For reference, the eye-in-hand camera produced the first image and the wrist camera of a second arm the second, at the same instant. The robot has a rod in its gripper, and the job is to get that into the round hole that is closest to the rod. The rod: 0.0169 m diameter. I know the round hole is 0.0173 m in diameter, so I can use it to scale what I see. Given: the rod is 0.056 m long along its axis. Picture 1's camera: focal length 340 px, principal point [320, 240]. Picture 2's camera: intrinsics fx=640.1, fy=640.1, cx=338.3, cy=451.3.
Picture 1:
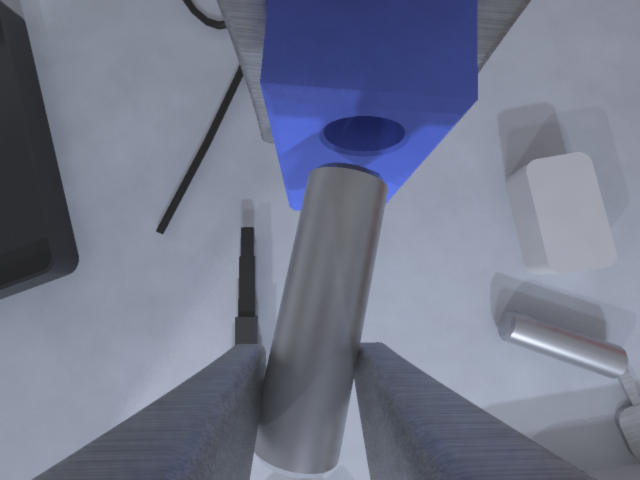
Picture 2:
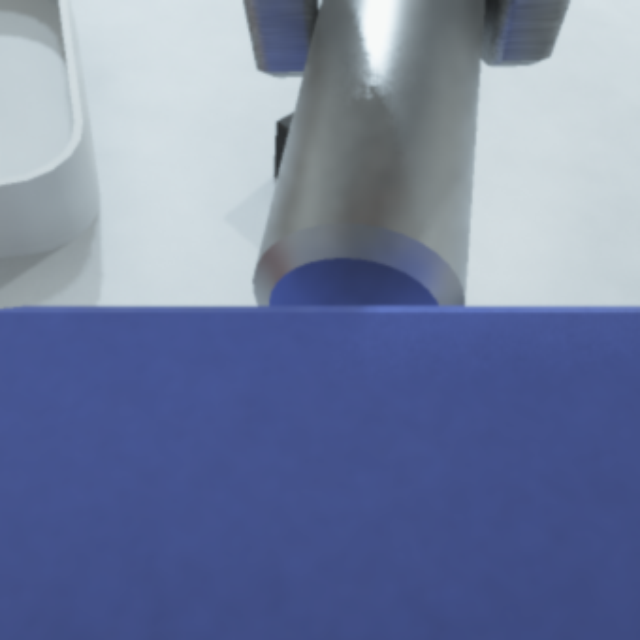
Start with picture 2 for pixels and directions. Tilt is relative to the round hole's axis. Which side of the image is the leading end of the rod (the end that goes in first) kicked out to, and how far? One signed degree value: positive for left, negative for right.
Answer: 8°

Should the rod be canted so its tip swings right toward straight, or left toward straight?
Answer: Right

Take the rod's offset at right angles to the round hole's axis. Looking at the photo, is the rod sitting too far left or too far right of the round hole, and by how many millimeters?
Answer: Too far right, 2.6 mm

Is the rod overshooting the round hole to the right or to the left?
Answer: right
